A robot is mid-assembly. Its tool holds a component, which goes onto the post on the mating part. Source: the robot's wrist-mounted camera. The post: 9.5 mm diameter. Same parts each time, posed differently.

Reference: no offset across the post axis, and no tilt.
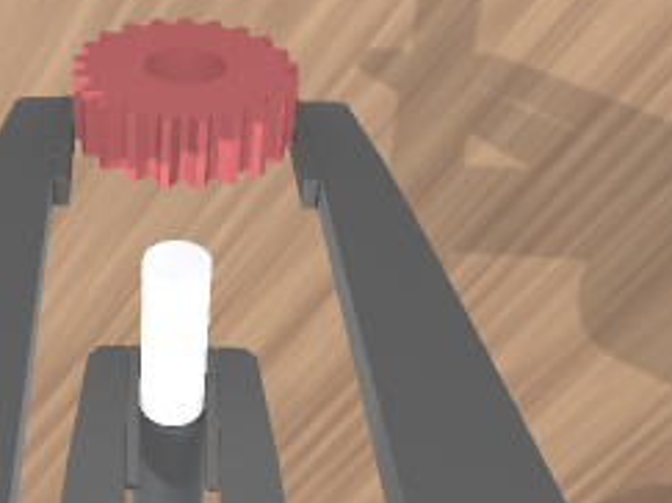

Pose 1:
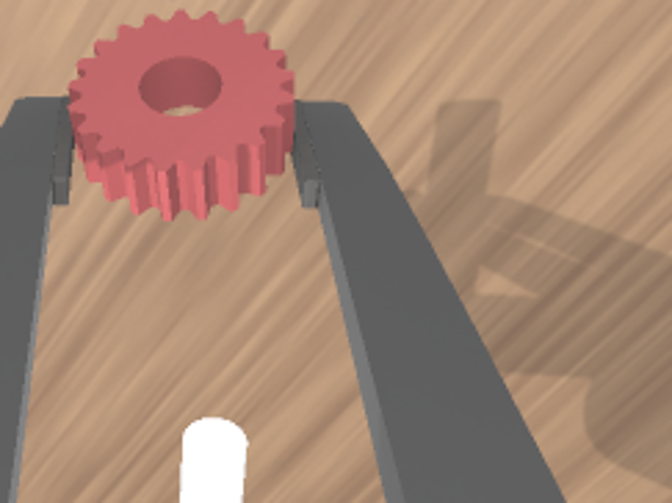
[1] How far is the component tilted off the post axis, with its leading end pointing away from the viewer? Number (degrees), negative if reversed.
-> 17.0
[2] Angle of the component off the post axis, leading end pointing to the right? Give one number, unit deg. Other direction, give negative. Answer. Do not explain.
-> 4.9

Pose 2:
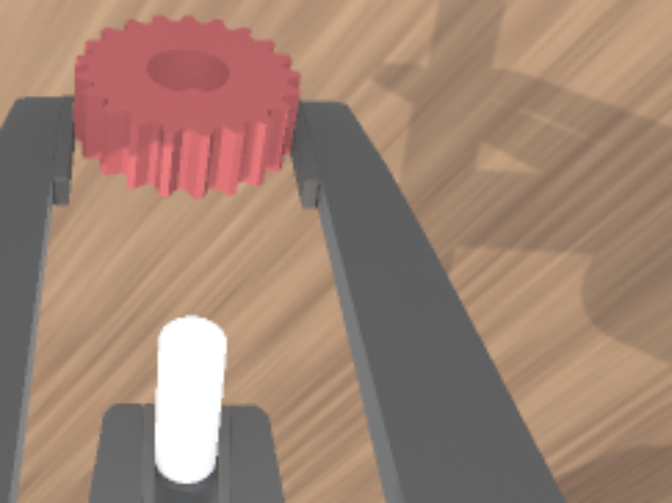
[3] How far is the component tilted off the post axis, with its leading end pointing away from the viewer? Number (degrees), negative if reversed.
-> -3.8
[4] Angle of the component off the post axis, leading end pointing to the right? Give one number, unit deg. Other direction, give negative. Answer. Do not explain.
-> -2.3

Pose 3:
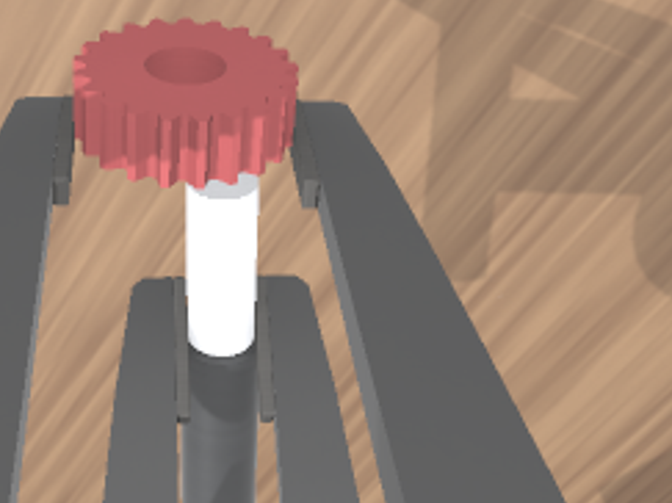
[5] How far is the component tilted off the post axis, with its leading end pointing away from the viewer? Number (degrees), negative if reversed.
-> -0.1
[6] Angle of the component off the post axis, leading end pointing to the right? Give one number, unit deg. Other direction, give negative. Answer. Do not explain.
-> -2.3

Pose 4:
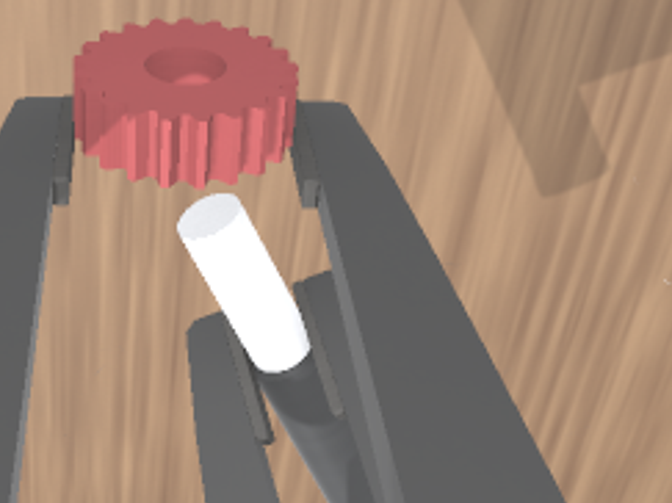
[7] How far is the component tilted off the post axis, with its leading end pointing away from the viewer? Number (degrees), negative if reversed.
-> 6.7
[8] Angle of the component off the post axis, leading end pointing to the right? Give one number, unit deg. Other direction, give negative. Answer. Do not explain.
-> -26.4

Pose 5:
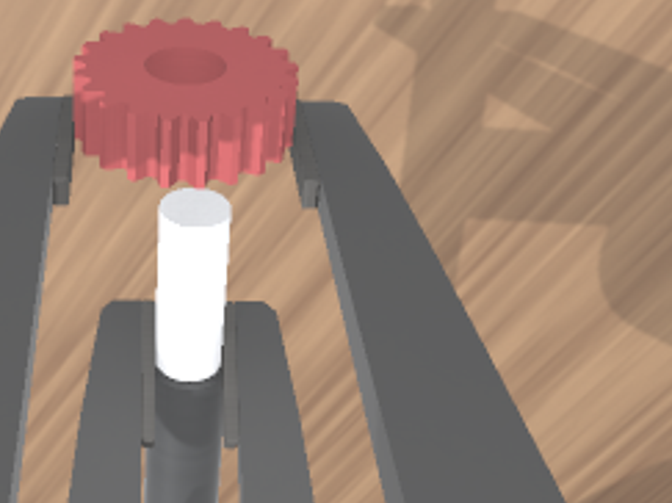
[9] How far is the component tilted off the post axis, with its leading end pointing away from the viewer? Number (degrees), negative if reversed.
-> 0.0
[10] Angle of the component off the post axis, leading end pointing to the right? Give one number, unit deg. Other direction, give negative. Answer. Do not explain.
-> 0.0

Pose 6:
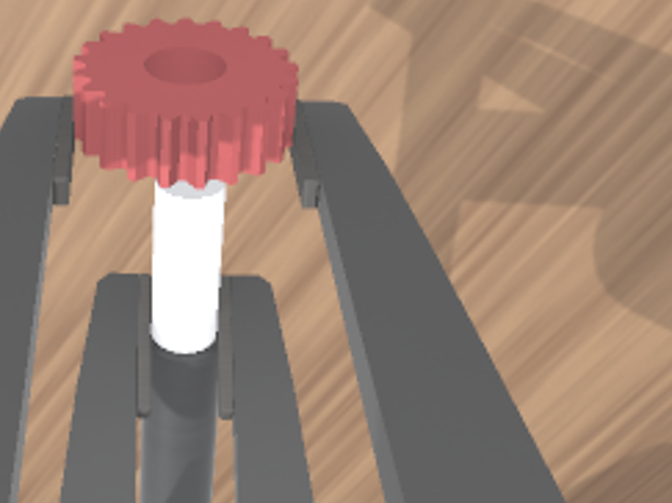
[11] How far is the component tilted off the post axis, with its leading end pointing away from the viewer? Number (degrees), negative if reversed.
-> 0.0
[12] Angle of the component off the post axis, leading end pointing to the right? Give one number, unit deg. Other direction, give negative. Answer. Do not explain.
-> 0.0

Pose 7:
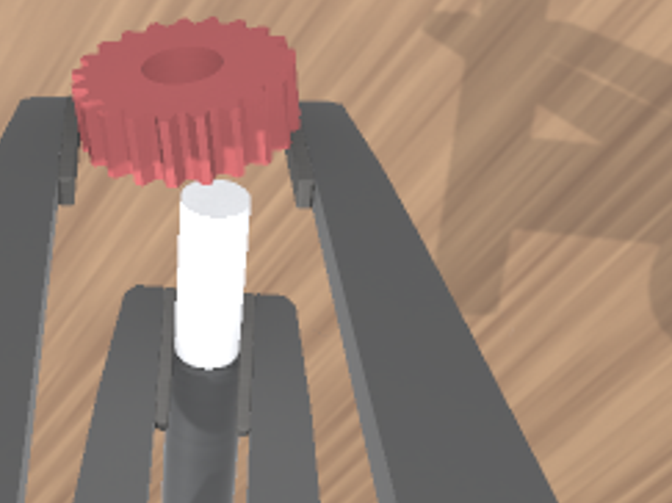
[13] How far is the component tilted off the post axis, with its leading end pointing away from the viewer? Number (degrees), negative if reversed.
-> -0.4
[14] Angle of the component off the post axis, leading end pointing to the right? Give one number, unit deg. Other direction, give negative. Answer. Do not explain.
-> 8.3
